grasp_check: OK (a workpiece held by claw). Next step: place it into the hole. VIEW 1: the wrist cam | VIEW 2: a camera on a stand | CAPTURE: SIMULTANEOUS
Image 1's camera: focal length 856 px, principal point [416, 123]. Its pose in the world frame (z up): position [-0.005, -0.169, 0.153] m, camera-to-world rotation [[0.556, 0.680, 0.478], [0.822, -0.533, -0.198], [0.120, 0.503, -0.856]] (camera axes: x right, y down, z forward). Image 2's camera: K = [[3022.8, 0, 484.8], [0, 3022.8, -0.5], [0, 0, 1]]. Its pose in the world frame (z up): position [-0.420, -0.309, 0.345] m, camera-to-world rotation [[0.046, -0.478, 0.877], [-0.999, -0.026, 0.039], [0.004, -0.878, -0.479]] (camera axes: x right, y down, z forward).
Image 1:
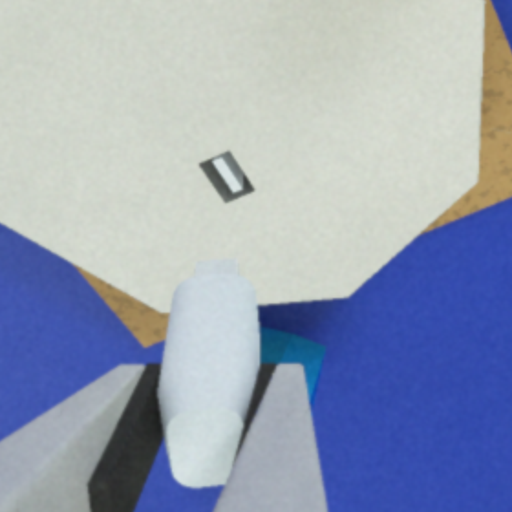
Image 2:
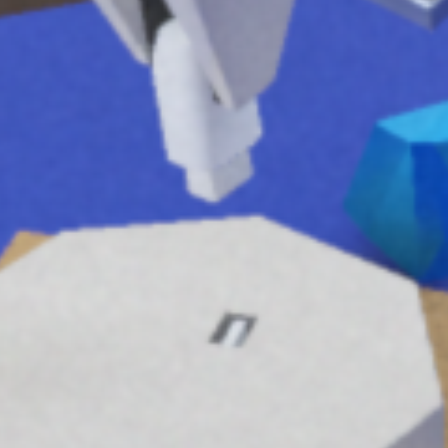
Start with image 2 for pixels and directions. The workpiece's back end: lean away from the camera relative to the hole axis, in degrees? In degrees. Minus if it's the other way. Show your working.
If it were straight, the workpiece would be seen about 58° from end-on
It's seen about 56° from end-on
Its back end leans 58 - 56 = 2° closer to the camera, so its leading end points farther from the camera
Final answer: -2
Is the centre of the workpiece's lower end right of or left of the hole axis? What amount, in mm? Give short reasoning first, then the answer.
Leading end at [221, 184], hole at [233, 329]
Gap along the axis ≈ 33.2 mm
Pushed straight in, it lands at [227, 328]
Its miss has a component of 5.8 px left
Scale that way ≈ 5.16 px/mm
Offset = 5.8 / 5.16 = 1.1 mm
Final answer: Left, 1.1 mm
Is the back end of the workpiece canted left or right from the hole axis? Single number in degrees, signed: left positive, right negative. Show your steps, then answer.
Leading end at [221, 184]
20 mm back along its center line: [206, 96]
If it were straight, that would be at [217, 93]
The difference has a component of 10.5 px left
At about 5.39 px/mm, that's 10.5 / 5.39 = 1.9 mm
Its back end leans asin(1.9 / 20) = 5° that way, so its leading end points right
Final answer: 5
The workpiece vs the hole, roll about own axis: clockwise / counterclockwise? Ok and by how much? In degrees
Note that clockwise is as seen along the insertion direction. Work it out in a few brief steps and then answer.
Across its leading end, its midline runs from [202, 198] to [239, 170]
Matched to the hole, that would run from [212, 200] to [229, 168]
So it's rolled about 25° clockwise
Final answer: Clockwise, 25°
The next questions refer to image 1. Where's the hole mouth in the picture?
[227, 177]
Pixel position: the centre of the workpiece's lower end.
[219, 285]
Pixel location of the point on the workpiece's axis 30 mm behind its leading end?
[210, 415]
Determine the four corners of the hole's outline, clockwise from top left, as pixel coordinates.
[197, 163], [229, 150], [256, 190], [225, 203]
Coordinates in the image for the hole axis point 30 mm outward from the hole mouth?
[215, 276]
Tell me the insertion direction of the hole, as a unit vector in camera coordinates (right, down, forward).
[-0.12, -0.50, 0.86]
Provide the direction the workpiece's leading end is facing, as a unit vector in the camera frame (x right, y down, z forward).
[-0.16, -0.42, 0.89]
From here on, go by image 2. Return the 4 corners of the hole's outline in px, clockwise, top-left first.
[225, 311], [259, 316], [242, 347], [207, 342]
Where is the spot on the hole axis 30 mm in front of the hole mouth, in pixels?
[227, 199]
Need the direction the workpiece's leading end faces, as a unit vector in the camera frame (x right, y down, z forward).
[0.09, 0.85, 0.52]
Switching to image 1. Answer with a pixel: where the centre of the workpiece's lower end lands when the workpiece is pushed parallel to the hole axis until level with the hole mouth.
[232, 175]
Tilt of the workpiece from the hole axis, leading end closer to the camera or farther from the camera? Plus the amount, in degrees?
Farther, 6°
